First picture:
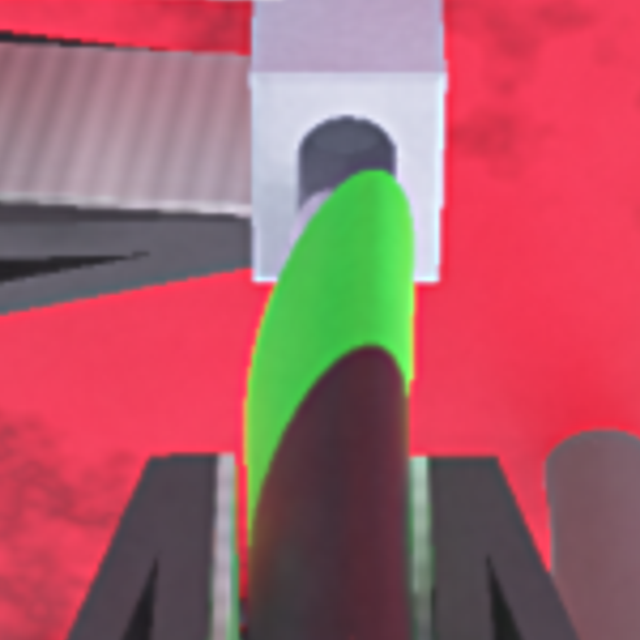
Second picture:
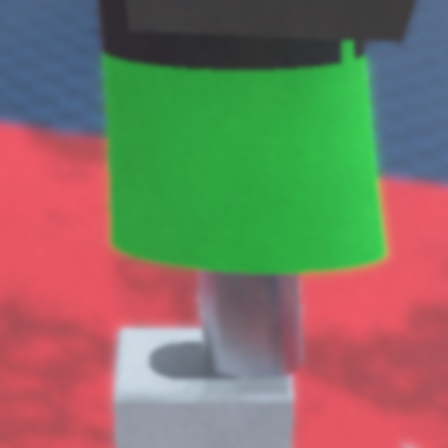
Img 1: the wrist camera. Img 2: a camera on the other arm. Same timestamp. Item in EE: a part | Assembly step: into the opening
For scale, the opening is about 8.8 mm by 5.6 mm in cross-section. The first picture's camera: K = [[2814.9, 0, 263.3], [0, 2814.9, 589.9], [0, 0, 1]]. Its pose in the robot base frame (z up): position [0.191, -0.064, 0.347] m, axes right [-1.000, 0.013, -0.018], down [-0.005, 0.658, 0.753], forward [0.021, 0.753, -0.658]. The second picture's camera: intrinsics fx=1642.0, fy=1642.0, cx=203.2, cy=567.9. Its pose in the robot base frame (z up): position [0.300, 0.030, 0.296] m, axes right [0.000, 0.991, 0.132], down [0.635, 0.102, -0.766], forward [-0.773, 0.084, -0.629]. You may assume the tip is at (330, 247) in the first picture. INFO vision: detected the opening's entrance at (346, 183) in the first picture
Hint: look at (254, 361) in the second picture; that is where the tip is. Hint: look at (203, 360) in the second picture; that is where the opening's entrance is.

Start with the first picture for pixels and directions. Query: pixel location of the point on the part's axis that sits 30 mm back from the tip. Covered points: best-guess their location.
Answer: (325, 559)
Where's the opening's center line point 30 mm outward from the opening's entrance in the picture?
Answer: (348, 531)
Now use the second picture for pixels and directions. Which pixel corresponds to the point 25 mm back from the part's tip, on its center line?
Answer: (231, 50)
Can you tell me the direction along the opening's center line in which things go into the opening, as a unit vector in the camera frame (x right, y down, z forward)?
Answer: [0.00, 0.77, 0.63]
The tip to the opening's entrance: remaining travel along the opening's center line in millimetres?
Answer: 0.5 mm
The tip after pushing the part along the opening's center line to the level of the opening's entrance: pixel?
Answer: (254, 366)
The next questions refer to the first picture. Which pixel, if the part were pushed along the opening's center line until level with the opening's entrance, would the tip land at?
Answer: (330, 242)
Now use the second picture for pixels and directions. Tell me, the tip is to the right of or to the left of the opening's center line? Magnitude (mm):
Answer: Right, 3.9 mm
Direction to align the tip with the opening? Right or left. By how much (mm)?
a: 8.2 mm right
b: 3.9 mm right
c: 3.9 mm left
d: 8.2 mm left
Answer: c
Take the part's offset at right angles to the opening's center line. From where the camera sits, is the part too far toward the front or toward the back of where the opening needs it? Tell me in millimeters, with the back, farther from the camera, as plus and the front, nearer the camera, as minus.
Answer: -0.8 mm
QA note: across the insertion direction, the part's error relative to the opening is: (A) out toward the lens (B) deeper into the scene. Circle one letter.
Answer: A
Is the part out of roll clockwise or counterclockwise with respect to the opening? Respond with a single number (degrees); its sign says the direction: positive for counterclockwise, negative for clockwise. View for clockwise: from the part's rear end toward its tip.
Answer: -15
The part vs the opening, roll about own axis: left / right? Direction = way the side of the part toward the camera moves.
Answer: Left
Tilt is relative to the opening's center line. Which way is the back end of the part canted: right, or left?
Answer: It's canted left.
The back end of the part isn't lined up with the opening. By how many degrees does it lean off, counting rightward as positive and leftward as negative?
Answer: -5°
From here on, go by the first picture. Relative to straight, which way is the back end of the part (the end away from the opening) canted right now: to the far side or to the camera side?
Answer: Camera side
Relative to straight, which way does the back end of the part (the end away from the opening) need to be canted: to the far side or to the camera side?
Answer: Far side
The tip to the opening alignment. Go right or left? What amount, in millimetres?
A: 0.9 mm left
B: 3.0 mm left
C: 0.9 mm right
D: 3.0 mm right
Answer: C
